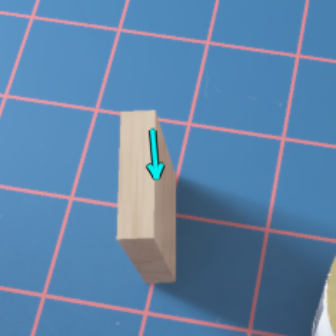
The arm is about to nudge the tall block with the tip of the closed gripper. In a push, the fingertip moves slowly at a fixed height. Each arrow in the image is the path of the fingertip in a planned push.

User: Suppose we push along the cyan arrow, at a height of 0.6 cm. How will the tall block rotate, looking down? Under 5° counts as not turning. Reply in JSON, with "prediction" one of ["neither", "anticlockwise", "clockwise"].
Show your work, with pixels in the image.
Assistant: The push goes from (152, 131) to (156, 177).
In the image, it goes mostly down.
The center of mass is at (150, 202). Projected to the push's height, it's at (159, 224).
The push's line passes through the center of mass.
Pushing down, through the center of mass, slides it with almost no turn.
Answer: {"prediction": "neither"}
